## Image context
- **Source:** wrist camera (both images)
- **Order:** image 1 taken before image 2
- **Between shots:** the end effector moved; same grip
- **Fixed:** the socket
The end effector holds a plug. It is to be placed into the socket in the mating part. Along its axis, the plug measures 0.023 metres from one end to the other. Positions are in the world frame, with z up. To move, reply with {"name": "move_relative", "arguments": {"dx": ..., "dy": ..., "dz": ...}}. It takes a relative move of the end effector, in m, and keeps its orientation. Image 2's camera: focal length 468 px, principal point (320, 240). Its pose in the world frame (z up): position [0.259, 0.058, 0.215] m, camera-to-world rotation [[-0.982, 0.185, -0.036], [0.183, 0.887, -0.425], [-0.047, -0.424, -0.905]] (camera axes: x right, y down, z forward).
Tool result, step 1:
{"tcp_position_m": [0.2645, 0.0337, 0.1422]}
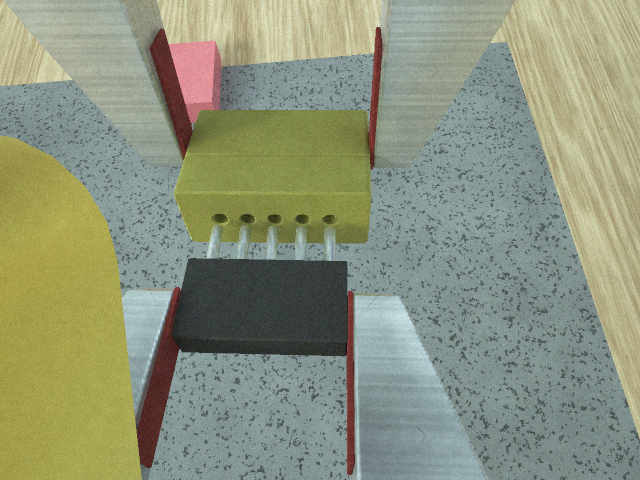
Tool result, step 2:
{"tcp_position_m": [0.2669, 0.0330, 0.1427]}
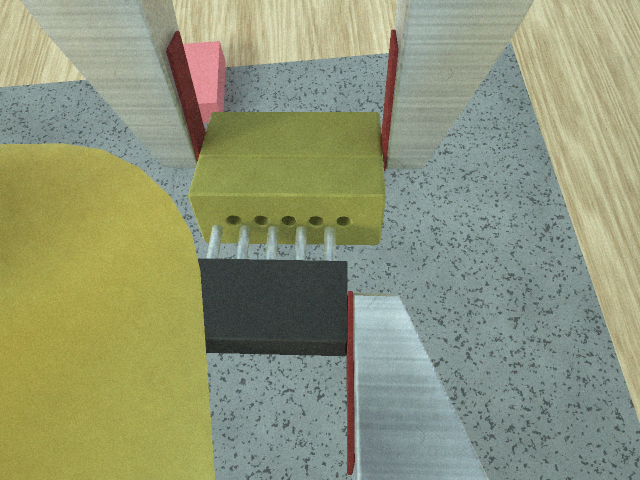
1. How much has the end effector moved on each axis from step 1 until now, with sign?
[0.0024, -0.0007, 0.0005]
